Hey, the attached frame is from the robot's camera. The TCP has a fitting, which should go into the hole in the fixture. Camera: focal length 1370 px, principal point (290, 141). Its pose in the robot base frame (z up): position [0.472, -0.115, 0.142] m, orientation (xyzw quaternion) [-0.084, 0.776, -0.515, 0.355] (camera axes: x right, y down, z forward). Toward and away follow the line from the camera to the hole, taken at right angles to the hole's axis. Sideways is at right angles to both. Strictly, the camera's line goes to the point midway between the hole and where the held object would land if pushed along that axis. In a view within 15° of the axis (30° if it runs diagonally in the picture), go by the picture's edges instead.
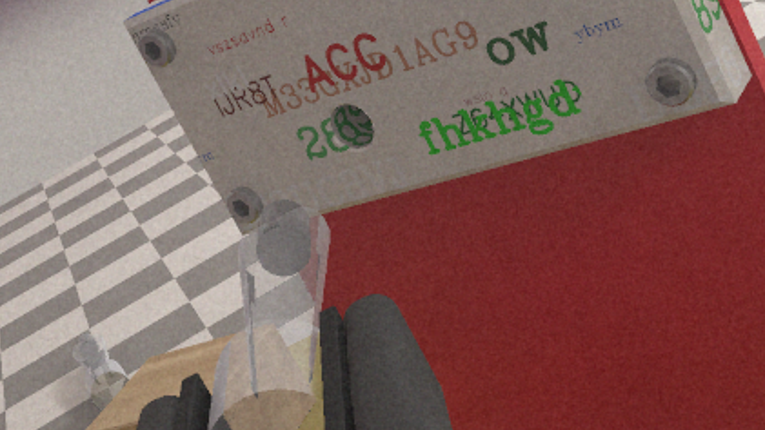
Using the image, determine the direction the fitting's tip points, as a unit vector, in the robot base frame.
[0.56, -0.83, 0.01]
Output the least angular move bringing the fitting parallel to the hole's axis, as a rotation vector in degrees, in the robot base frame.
[0, 0, -34]
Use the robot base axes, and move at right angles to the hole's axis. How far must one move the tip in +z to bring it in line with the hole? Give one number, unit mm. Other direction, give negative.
+3
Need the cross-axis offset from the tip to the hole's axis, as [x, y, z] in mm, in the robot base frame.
[-0.4, 0.0, 3.3]
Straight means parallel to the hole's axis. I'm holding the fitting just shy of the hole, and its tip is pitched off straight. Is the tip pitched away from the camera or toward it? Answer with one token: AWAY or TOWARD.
AWAY
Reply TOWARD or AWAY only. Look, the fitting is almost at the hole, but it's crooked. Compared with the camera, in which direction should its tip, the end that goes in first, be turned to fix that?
TOWARD
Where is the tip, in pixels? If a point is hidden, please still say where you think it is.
(284, 223)
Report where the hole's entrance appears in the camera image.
(350, 127)
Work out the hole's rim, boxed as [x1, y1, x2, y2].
[329, 105, 372, 149]
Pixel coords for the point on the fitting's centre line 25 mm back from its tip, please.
(283, 292)
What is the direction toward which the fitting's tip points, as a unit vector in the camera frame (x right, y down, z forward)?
[0.00, -0.25, 0.97]
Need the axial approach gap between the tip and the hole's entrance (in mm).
21
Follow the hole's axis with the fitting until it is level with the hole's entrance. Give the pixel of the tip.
(359, 148)
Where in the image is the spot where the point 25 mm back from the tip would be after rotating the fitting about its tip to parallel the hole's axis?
(178, 329)
